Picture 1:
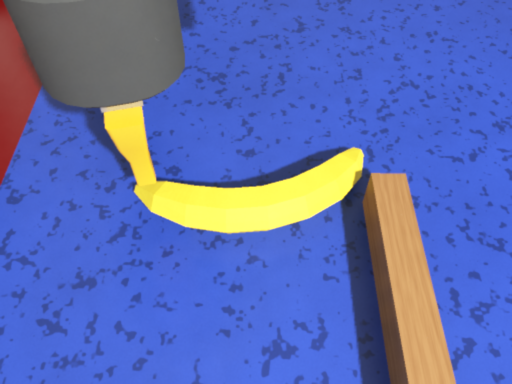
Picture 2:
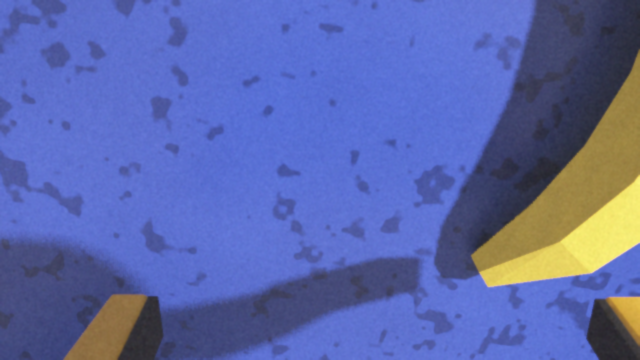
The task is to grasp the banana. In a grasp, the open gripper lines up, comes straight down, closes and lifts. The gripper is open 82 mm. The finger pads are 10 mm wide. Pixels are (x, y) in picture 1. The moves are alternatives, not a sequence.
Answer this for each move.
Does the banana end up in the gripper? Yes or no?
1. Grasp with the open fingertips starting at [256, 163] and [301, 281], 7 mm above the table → Yes
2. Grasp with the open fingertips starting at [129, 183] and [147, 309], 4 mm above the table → No
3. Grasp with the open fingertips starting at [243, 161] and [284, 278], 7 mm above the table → Yes
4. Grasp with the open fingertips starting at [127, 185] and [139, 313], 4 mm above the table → No
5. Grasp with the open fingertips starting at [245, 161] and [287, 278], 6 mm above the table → Yes
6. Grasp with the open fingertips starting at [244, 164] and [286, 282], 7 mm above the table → Yes
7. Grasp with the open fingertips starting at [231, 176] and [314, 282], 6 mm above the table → Yes
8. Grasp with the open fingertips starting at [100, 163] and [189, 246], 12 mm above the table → No
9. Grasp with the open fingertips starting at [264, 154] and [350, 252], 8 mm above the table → Yes
